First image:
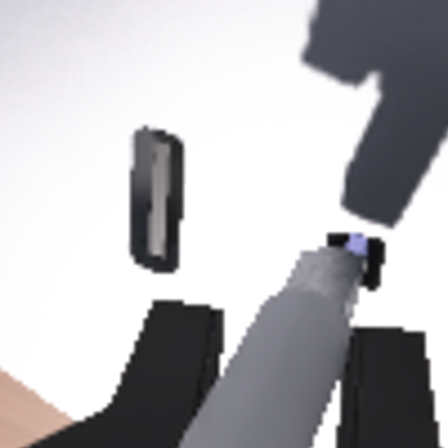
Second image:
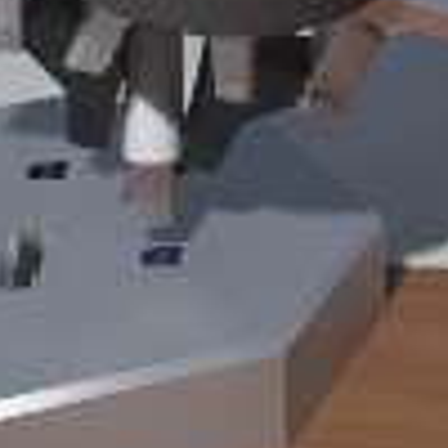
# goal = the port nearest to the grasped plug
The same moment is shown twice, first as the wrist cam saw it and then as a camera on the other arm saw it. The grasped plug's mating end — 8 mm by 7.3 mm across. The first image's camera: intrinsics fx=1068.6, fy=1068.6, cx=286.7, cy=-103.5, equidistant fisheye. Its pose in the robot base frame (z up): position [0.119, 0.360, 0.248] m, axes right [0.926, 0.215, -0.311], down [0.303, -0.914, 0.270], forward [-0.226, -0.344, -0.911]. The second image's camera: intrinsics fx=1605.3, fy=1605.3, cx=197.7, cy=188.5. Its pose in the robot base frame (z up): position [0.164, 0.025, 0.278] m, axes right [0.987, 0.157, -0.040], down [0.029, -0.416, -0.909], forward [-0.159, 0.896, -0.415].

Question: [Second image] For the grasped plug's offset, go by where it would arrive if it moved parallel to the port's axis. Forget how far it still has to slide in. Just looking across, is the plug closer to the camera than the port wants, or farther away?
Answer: farther away
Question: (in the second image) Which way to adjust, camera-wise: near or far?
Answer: Near.
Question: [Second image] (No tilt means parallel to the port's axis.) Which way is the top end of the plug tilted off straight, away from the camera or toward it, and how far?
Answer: Away from the camera, 6.8 degrees
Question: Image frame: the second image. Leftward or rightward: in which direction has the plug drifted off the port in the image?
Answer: Leftward
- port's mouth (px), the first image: (353, 259)
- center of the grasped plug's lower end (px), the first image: (330, 276)
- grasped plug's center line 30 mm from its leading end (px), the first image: (255, 431)
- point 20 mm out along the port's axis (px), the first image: (303, 363)
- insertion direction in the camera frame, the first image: [0.31, -0.27, 0.91]
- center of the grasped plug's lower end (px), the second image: (153, 219)
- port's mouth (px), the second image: (161, 256)
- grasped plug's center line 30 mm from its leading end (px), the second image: (153, 58)
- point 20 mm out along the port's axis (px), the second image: (155, 156)
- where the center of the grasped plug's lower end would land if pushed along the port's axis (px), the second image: (155, 252)
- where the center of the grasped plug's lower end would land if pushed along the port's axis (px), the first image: (346, 244)
